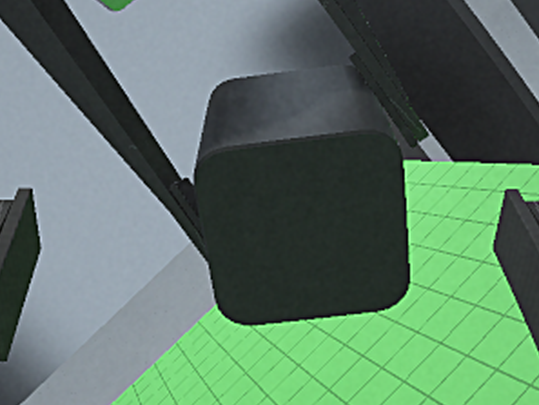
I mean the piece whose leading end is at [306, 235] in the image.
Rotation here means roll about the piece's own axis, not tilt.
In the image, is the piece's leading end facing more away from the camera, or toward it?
toward
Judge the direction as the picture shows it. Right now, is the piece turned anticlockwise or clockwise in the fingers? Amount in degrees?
clockwise, 30 degrees
